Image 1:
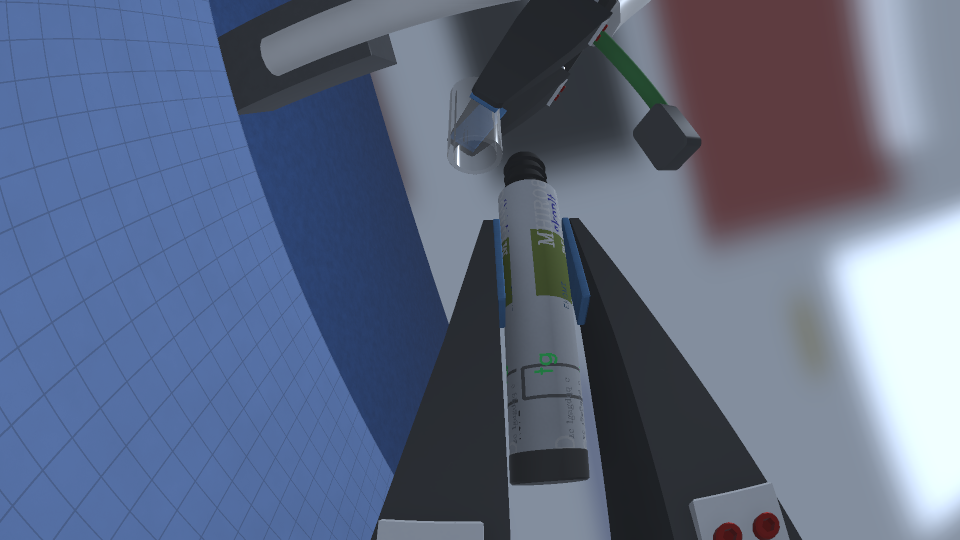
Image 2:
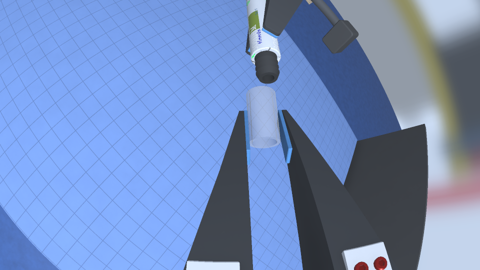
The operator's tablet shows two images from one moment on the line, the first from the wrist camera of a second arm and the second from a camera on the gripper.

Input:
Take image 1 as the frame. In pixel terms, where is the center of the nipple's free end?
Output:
(523,162)

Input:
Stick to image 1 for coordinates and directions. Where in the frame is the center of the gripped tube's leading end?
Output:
(474,156)

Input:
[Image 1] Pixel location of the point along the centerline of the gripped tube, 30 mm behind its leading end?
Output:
(474,108)

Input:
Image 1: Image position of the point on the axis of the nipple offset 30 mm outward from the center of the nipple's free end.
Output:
(518,115)

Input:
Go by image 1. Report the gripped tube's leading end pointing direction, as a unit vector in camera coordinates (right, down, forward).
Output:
[0.02, 0.86, -0.51]

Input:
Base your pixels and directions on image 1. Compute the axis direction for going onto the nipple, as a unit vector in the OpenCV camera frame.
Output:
[0.02, 0.86, -0.51]

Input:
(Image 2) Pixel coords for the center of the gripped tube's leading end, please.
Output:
(260,94)

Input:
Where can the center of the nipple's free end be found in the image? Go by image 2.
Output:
(268,78)

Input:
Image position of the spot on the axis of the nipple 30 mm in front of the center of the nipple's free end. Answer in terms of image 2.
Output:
(272,116)

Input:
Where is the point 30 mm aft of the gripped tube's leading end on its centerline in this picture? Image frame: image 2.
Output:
(263,130)

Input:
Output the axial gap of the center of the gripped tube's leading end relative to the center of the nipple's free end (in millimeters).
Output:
0.2 mm

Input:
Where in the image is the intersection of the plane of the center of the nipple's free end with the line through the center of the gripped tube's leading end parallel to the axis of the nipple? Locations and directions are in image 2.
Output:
(260,93)

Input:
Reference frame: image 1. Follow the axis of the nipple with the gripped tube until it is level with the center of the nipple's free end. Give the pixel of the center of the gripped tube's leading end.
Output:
(474,156)

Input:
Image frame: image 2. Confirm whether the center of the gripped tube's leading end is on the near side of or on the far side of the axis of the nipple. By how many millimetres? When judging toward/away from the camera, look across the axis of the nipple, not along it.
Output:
far side, 18.8 mm

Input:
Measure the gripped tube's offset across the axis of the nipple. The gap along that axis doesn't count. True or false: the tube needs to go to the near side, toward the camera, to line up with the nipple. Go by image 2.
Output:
True

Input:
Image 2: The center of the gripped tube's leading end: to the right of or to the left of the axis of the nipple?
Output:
left

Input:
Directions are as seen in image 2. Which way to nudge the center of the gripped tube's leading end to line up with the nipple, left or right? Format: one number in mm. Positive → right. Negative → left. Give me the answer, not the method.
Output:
6.5

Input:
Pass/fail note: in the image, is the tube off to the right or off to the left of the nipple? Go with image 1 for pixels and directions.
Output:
Off to the left
